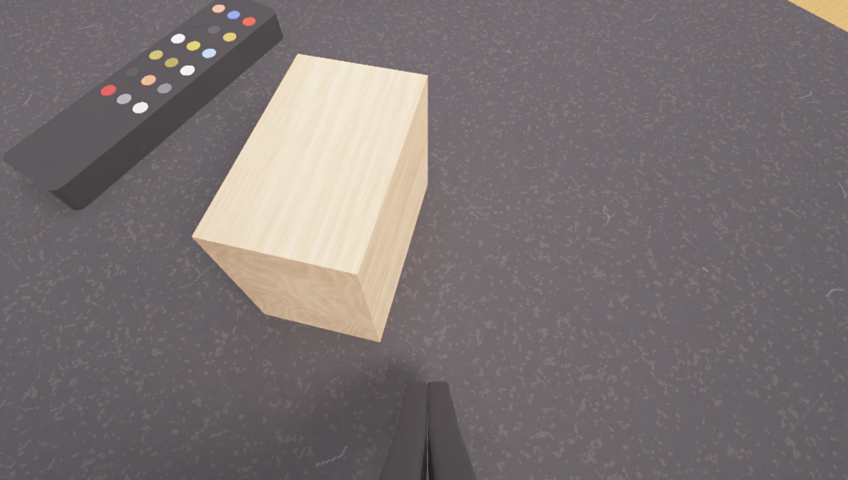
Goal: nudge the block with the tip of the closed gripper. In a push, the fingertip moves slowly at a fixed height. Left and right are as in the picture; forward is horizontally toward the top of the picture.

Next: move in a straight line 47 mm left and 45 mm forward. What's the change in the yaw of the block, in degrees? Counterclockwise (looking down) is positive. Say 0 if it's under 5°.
-21

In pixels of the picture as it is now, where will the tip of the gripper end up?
[309, 283]
